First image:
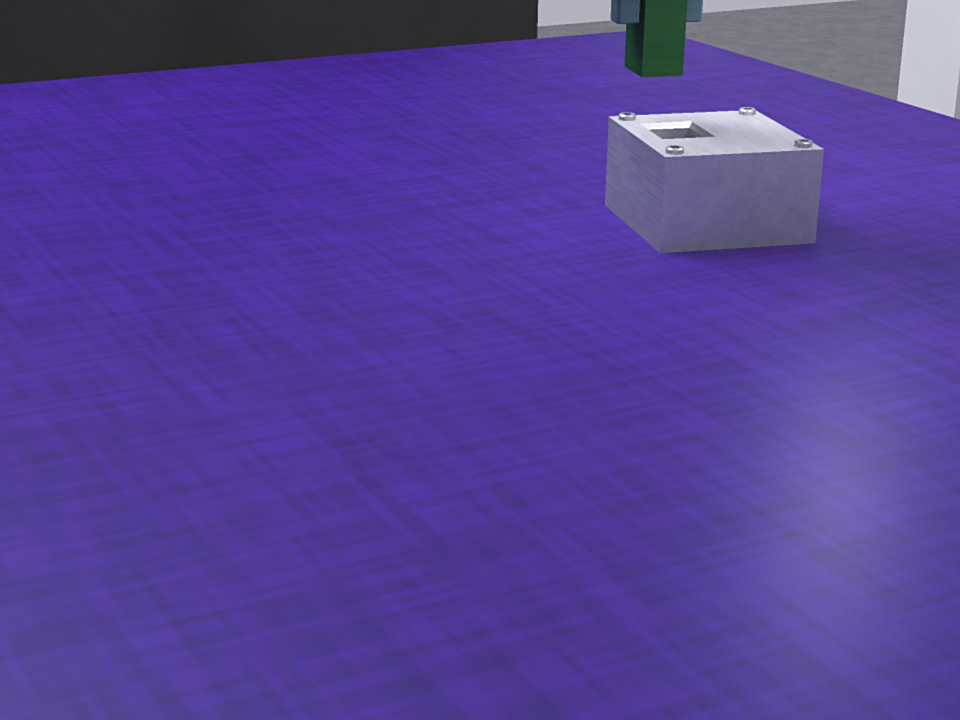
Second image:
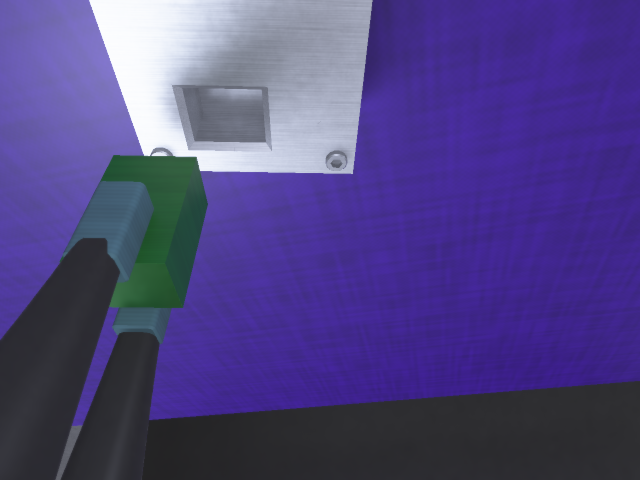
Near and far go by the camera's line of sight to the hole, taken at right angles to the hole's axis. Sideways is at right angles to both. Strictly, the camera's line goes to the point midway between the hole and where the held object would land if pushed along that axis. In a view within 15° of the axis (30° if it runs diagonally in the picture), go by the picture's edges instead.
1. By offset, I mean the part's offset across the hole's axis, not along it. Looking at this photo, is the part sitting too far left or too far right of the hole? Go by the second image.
It's sitting too far left.
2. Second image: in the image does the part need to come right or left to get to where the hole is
right
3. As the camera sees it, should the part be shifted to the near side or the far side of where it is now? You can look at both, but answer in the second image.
the near side
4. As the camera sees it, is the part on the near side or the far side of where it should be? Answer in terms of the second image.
the far side
